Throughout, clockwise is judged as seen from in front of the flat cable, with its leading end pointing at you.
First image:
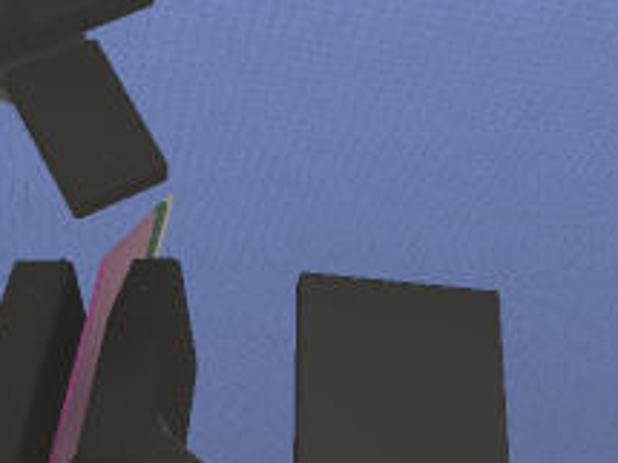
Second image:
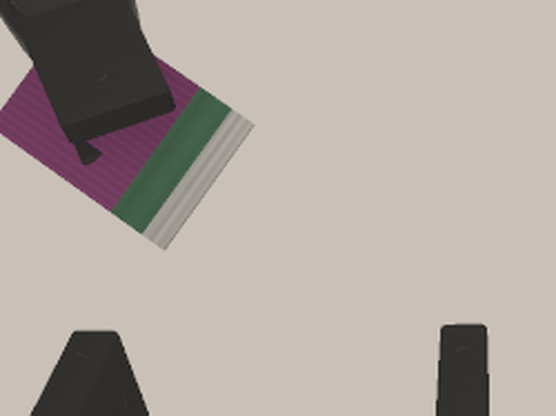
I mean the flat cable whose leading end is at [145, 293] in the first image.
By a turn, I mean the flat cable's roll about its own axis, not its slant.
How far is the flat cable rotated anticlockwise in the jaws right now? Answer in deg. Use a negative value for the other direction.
18
